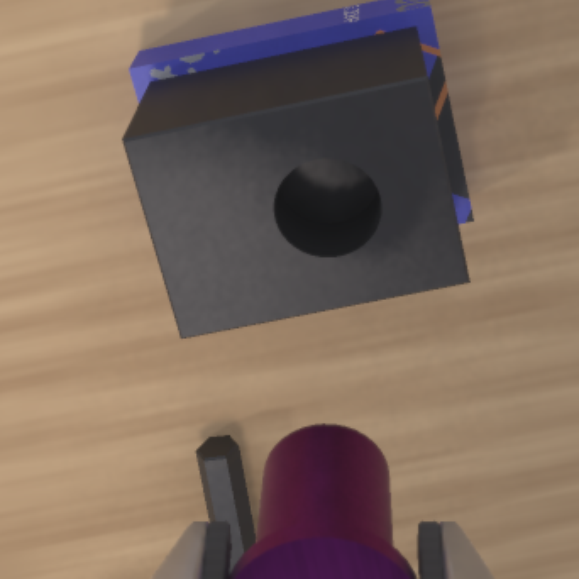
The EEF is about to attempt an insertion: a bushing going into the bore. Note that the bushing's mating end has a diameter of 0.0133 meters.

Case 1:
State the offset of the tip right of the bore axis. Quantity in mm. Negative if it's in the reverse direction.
0.6
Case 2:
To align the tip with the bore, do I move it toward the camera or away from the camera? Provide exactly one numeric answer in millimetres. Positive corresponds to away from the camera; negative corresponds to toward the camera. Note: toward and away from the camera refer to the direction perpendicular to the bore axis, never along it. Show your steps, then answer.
Tip at (326, 478), bore at (327, 208)
Gap along the axis ≈ 31.7 mm
Pushed straight in, it lands at (329, 324)
Its miss has a component of 115.3 px away from the camera
Scale that way ≈ 7.01 px/mm
Offset = 115.3 / 7.01 = 16.4 mm
So: -16.4
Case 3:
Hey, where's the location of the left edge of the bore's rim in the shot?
(273, 207)
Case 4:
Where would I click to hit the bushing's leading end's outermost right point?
(389, 479)
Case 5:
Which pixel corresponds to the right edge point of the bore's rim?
(381, 210)
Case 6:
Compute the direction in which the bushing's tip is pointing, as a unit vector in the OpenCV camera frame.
[0.00, -0.31, 0.95]
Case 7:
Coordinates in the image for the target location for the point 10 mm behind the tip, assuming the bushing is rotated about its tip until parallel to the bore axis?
(325, 543)
